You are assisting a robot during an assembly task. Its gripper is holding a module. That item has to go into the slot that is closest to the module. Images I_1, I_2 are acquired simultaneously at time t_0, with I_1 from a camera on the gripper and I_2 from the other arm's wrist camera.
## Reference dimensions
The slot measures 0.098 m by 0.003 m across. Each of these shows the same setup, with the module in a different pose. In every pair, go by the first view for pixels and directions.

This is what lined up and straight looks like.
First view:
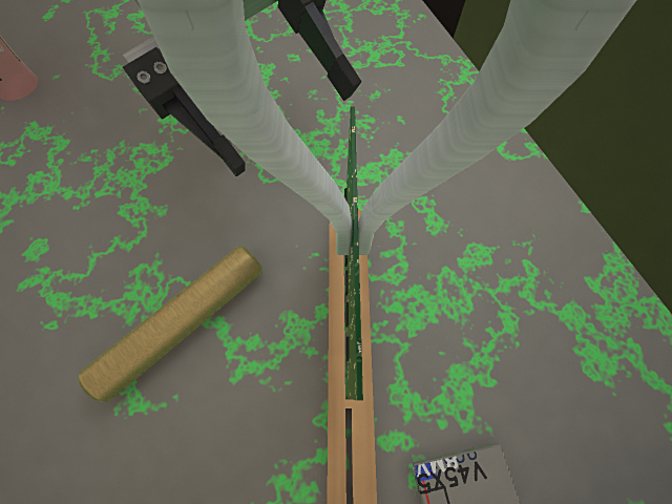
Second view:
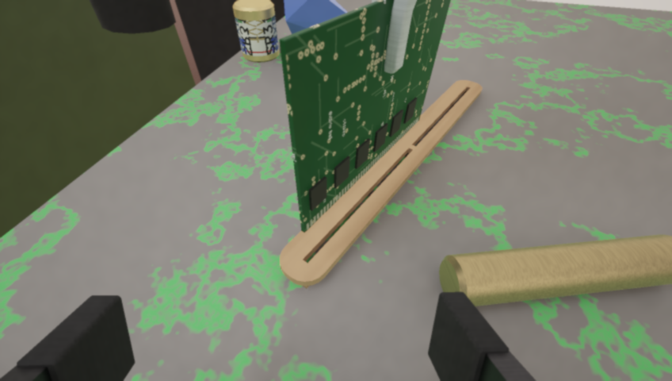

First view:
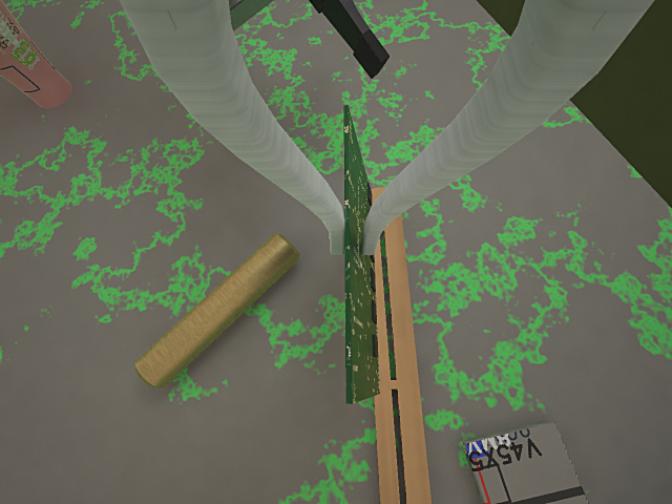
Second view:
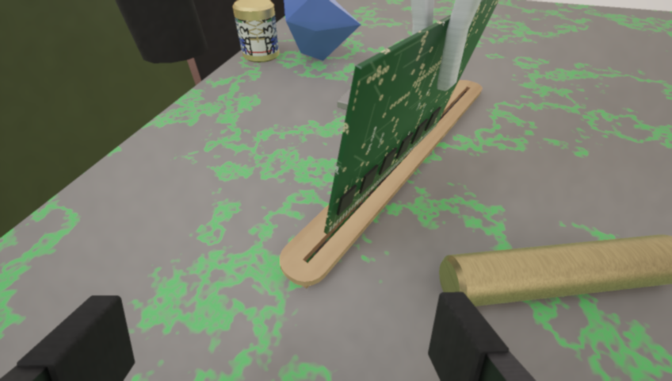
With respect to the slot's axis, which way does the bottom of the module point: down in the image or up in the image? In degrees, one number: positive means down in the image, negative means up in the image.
0

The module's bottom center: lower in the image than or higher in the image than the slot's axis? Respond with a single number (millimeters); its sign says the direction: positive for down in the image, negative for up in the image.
6.3

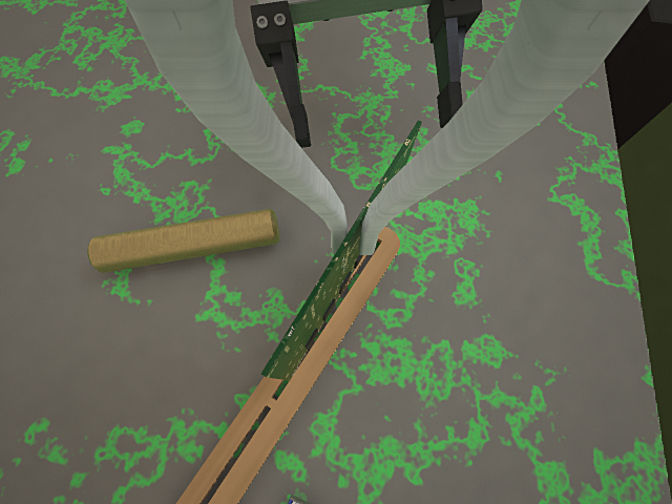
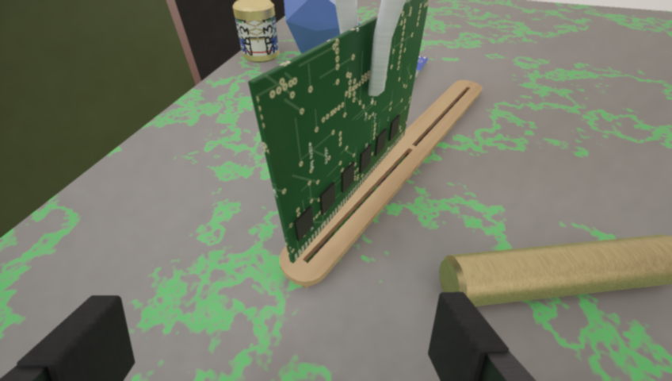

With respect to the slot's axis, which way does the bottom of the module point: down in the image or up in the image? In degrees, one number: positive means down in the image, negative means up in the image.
-1

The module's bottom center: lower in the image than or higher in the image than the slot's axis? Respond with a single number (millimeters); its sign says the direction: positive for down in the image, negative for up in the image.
-8.7

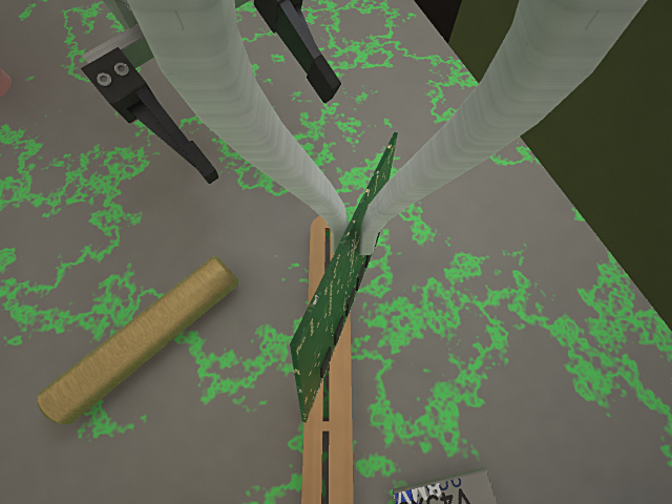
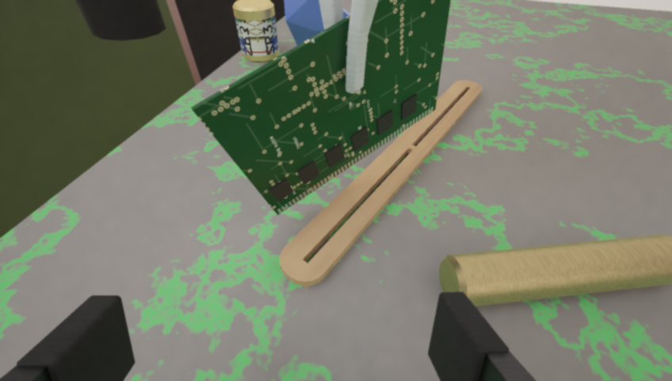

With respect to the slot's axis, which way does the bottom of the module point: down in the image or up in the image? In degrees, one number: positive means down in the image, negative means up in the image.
17

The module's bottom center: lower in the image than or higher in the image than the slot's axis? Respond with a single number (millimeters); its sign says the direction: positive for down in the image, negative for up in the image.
4.3

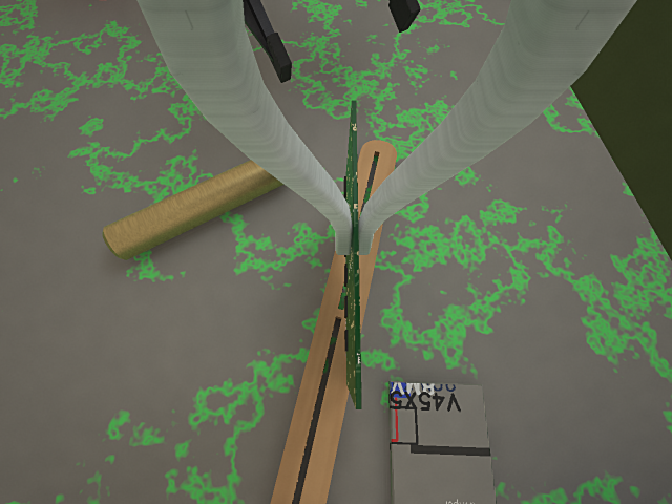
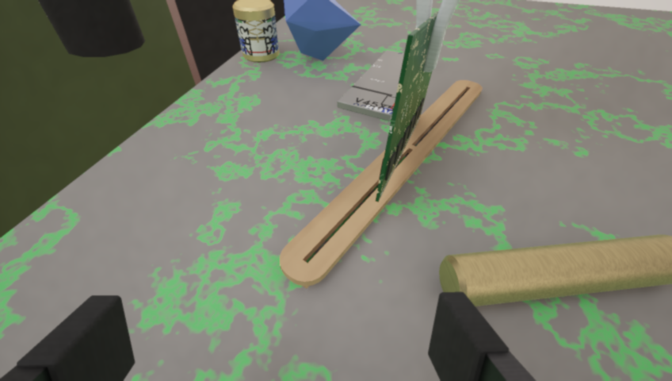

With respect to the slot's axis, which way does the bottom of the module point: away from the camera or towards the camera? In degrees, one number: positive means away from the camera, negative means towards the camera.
7

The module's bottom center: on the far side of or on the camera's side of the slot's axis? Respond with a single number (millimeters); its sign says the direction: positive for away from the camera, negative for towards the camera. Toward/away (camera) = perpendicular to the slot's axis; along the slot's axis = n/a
-34.7

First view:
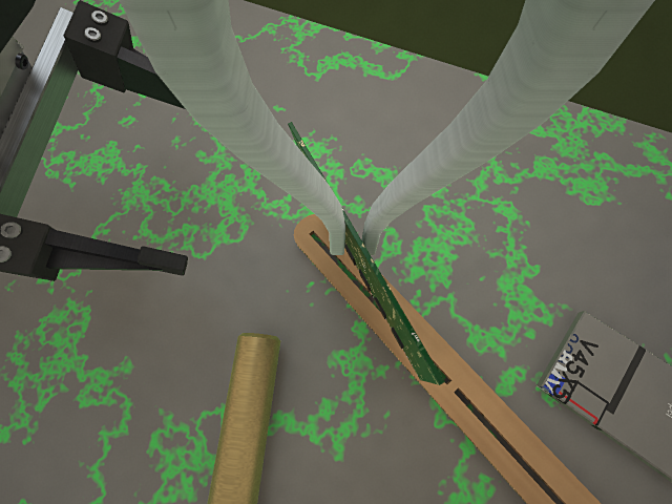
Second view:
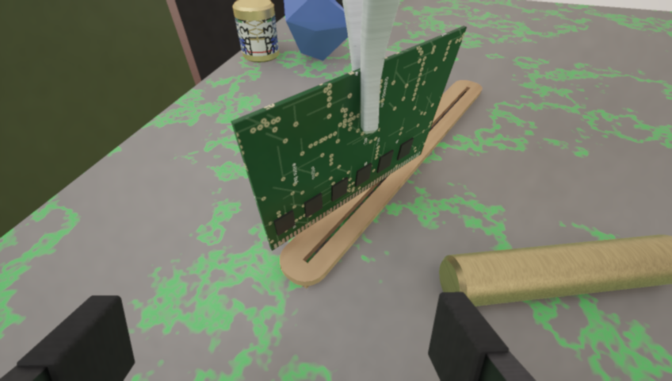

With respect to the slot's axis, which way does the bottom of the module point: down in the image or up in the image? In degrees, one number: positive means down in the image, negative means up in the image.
0

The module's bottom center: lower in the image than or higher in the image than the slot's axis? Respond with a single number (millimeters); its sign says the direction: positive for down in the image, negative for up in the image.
-7.5
